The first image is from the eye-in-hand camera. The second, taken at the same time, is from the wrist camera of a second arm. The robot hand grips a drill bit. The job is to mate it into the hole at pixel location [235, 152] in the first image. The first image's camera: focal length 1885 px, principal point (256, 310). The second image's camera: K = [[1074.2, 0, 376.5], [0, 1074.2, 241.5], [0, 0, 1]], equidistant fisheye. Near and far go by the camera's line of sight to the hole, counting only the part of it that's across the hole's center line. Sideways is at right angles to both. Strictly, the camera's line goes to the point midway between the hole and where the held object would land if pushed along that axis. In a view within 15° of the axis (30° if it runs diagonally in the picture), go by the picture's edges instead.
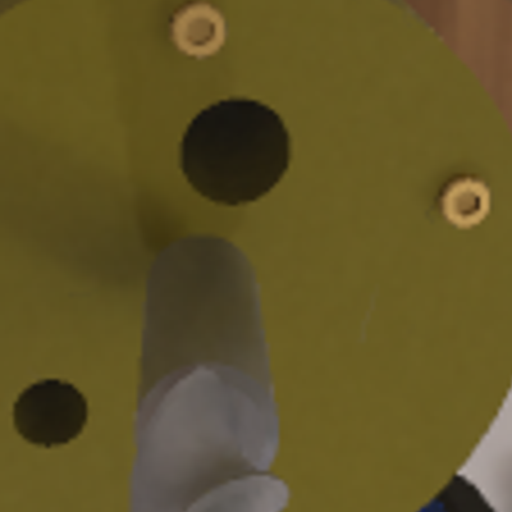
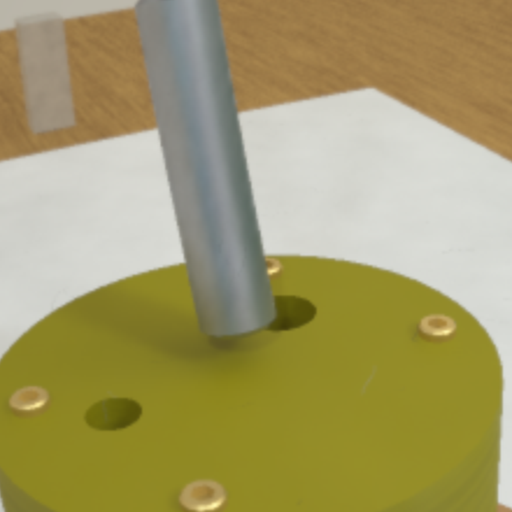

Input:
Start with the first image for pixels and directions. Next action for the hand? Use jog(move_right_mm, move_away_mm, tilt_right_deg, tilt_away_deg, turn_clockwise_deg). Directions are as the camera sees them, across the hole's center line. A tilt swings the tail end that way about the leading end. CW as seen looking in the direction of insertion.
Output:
jog(9.1, -10.7, 4, 12, 0)
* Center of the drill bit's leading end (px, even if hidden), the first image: (201, 285)
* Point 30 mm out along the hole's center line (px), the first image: (289, 260)
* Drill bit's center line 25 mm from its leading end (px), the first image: (204, 348)
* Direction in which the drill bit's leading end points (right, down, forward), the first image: [-0.04, -0.25, 0.97]
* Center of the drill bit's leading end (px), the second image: (239, 328)
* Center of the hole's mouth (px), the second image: (279, 312)
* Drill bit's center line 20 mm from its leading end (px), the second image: (213, 202)
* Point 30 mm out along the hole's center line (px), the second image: (268, 141)
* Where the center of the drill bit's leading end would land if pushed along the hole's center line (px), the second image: (241, 354)
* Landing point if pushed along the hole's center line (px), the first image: (195, 268)
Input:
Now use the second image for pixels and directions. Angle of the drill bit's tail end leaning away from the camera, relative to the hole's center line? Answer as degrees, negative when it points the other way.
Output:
11
